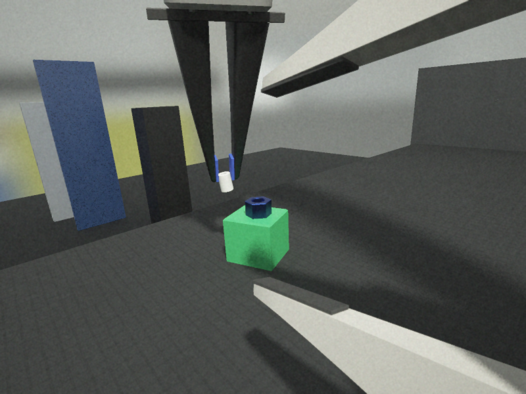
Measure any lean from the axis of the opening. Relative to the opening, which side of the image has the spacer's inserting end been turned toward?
Right
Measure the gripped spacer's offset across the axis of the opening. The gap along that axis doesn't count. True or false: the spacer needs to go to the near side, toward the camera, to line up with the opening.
True
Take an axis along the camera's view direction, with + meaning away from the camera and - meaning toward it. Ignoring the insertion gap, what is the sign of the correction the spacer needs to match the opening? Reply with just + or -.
-
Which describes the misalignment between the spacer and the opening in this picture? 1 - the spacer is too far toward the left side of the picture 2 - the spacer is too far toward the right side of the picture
1
